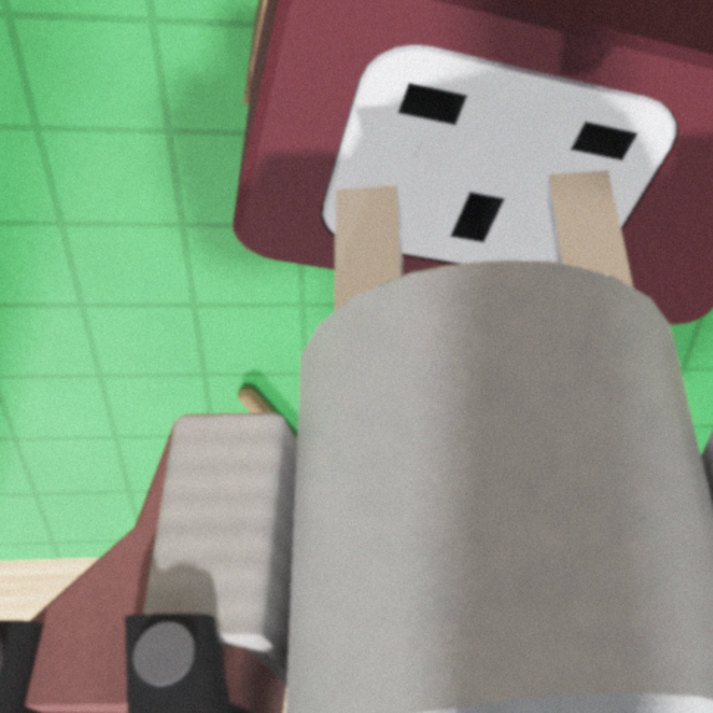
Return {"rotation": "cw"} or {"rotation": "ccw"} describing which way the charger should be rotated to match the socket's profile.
{"rotation": "cw"}
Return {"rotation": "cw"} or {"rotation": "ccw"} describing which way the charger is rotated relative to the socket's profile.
{"rotation": "ccw"}
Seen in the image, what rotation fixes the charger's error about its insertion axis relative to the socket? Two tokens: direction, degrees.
clockwise 20
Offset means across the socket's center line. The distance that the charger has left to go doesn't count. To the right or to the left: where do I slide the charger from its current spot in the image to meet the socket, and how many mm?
To the right, 3.0 mm
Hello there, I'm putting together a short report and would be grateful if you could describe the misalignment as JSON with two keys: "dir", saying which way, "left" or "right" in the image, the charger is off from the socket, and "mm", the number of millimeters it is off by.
{"dir": "left", "mm": 3.0}
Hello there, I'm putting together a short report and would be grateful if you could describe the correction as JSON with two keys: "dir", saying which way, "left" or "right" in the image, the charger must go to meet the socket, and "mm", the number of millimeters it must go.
{"dir": "right", "mm": 3.0}
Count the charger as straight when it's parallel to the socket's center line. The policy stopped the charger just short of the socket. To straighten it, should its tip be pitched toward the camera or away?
Its tip should be pitched away from the camera.
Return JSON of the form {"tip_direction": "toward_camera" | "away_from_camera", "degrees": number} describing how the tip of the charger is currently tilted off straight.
{"tip_direction": "toward_camera", "degrees": 2}
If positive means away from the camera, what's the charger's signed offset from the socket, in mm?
-5.1 mm
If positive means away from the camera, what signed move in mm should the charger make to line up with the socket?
+5.1 mm
